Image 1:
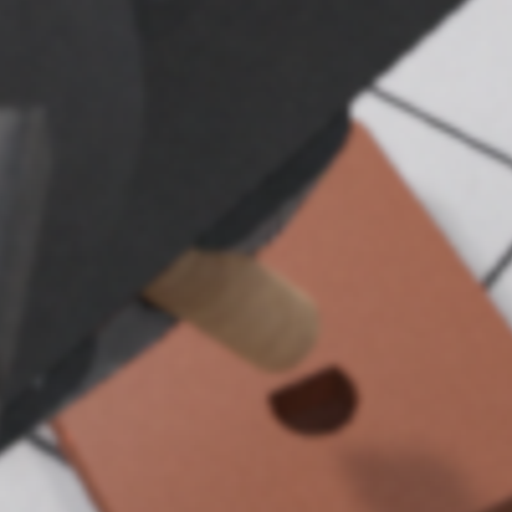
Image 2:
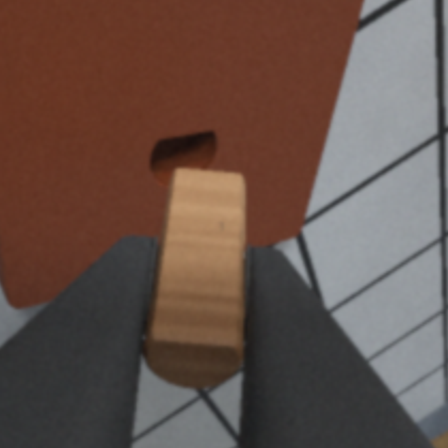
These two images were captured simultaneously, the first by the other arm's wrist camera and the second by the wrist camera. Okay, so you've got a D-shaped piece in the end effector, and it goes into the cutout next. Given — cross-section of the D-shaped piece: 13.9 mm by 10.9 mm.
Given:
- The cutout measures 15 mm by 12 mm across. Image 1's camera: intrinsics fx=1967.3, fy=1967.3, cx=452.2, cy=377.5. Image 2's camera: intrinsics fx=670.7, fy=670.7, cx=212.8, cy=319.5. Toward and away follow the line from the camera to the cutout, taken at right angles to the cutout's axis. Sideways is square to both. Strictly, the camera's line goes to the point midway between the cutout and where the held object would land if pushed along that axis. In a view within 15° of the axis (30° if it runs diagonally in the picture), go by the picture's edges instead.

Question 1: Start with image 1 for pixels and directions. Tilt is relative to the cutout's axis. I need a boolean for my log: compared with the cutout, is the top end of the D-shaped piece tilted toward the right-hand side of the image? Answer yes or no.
no
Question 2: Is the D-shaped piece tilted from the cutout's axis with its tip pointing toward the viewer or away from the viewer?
away
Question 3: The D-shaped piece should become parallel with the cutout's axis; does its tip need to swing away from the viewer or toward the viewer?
toward
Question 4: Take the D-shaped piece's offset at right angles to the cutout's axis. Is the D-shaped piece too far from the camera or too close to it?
Too far from the camera, by 1.8 mm.
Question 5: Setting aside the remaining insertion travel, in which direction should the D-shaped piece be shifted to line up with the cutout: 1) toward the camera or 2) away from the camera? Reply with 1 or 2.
1
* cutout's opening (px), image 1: (314, 398)
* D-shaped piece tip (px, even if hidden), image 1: (283, 333)
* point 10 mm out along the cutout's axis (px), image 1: (314, 363)
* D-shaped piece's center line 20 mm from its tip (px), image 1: (219, 289)
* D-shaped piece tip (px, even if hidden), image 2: (207, 187)
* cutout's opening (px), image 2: (184, 155)
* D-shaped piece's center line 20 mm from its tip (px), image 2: (201, 257)
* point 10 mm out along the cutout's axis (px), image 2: (207, 183)
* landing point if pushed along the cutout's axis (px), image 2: (170, 141)
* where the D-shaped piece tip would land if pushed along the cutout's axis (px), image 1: (284, 389)
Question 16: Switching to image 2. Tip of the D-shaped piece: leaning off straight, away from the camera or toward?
Away
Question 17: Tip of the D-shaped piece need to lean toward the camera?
Yes
